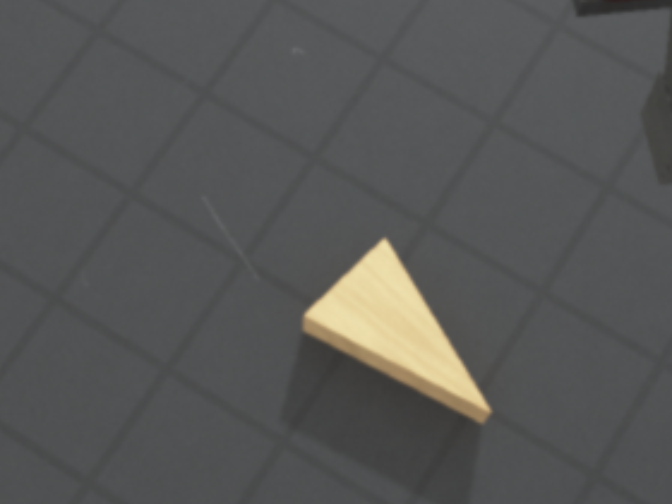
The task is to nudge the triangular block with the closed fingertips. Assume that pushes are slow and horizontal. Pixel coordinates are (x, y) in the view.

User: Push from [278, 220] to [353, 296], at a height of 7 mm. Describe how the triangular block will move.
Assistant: It slides along with almost no turn.
